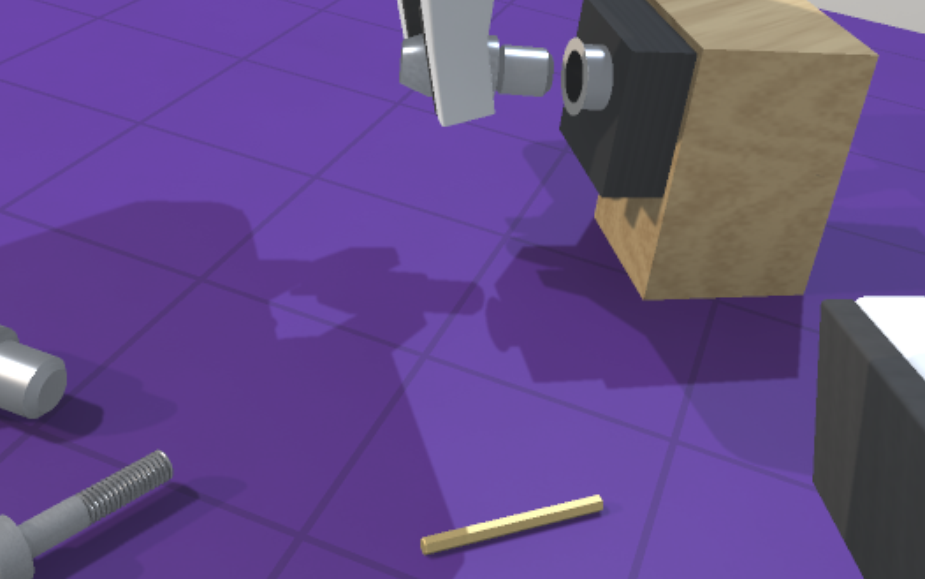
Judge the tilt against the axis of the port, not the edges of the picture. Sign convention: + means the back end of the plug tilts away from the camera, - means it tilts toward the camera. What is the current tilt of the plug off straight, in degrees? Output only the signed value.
+8

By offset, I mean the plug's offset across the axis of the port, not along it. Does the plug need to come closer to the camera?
Yes.

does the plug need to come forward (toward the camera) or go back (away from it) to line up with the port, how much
forward, 9 mm

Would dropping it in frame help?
Yes

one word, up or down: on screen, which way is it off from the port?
up

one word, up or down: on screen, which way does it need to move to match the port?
down

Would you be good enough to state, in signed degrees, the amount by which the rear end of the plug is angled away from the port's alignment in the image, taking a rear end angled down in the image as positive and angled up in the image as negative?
-3°

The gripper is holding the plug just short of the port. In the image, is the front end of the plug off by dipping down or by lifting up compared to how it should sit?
down
